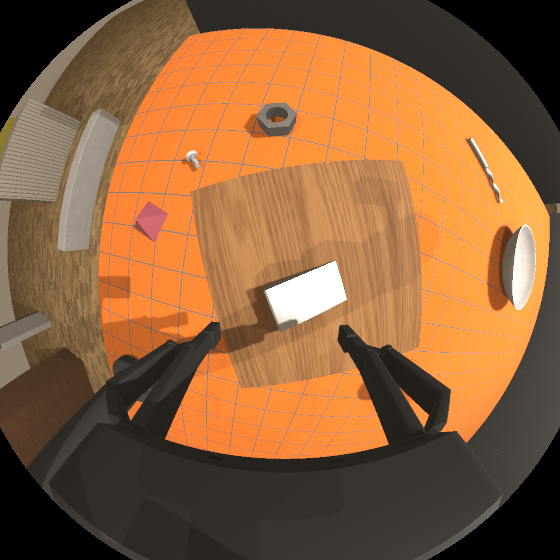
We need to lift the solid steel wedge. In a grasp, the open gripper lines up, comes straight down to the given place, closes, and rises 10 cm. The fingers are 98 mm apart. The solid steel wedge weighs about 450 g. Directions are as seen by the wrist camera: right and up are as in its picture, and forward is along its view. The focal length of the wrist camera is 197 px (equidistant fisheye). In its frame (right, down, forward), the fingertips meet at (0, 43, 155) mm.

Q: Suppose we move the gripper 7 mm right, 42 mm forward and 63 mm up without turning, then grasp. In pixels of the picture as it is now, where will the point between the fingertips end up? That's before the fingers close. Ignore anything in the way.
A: (286, 259)

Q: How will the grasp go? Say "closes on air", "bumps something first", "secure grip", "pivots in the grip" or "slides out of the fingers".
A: closes on air

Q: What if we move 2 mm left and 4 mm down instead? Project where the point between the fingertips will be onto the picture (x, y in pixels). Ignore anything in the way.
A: (277, 338)

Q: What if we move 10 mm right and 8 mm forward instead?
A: (290, 330)
